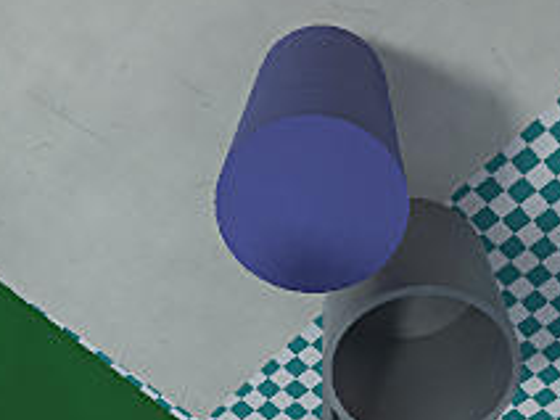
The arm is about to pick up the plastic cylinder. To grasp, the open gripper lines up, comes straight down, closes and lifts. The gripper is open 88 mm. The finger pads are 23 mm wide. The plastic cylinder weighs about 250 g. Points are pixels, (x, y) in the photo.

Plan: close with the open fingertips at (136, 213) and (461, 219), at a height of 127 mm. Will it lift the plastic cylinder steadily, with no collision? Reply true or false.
false
